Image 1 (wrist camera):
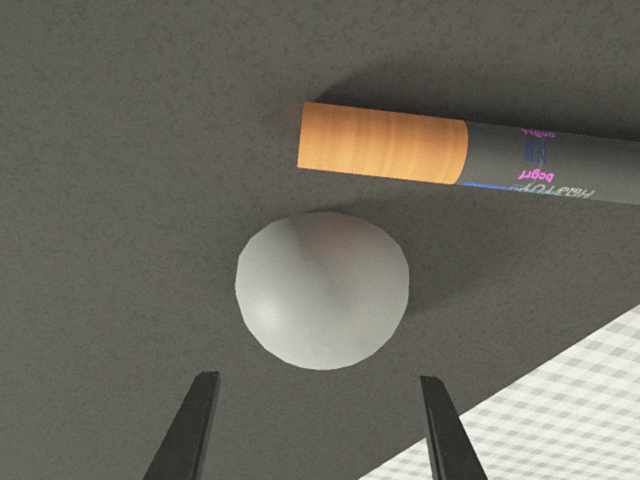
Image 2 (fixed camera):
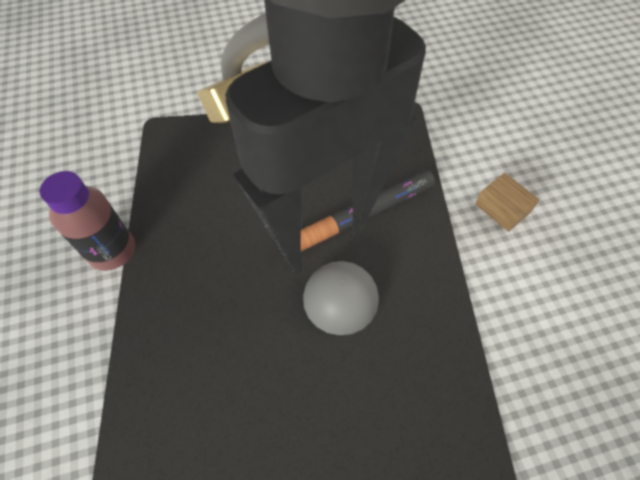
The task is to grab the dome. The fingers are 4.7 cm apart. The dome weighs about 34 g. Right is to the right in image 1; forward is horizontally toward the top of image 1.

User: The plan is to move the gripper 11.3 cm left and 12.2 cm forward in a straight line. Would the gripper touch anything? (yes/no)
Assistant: yes
